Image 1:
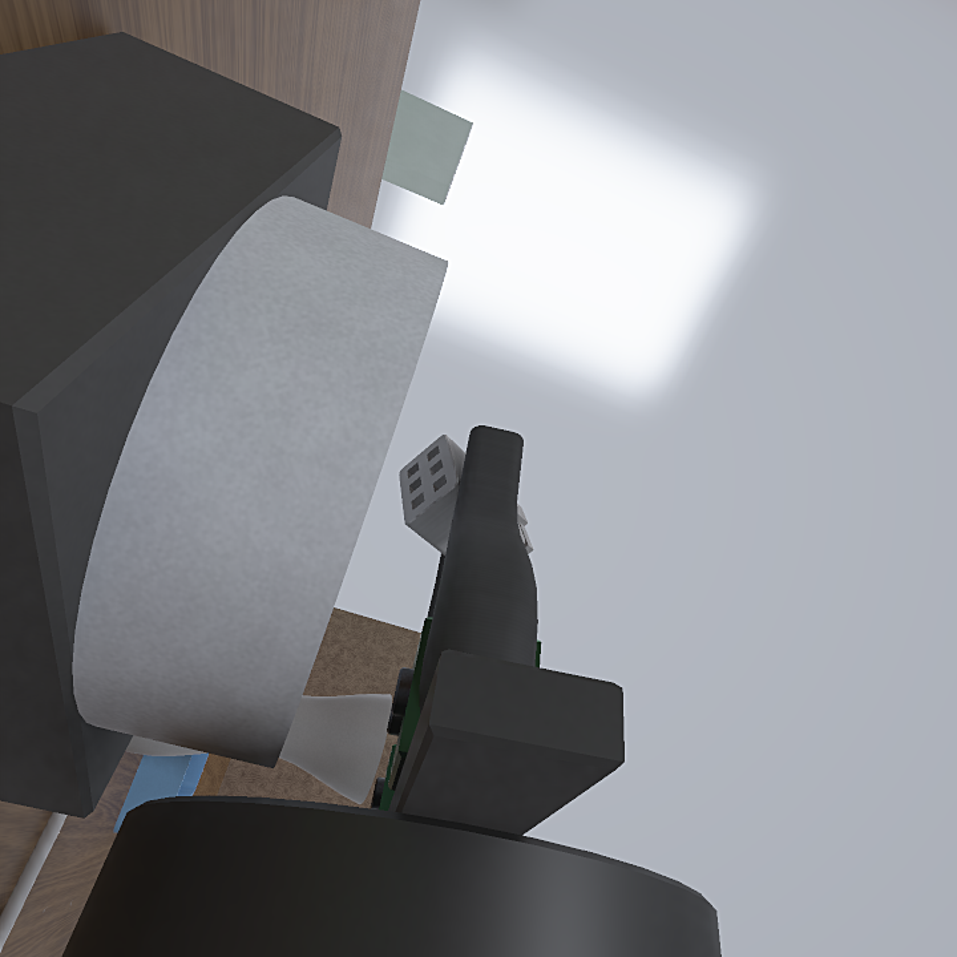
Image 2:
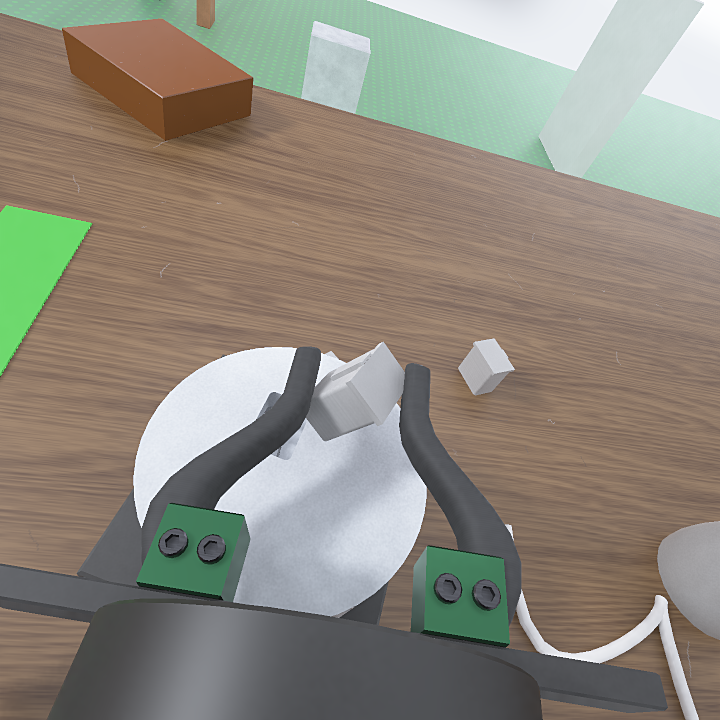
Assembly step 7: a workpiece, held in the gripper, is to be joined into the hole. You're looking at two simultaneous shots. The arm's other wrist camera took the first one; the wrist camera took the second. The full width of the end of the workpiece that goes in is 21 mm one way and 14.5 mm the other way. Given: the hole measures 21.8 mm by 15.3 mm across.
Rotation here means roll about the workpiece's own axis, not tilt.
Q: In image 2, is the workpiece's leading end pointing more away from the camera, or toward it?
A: Away

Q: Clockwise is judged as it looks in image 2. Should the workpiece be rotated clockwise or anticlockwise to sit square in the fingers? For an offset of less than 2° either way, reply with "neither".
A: Anticlockwise

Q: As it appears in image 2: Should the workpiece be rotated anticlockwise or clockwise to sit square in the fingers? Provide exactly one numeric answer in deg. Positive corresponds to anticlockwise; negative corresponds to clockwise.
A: 26

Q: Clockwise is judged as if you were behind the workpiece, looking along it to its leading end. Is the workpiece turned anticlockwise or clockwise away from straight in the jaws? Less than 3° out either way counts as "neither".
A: Clockwise

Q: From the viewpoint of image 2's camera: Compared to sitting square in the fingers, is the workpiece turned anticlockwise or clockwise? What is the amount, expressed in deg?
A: 26° clockwise
